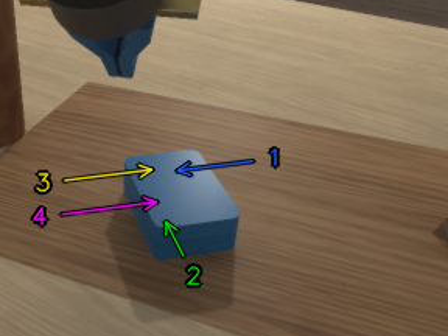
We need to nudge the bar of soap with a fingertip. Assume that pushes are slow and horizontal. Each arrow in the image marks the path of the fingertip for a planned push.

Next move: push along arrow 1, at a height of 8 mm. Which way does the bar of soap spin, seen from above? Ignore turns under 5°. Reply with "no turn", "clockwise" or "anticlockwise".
anticlockwise
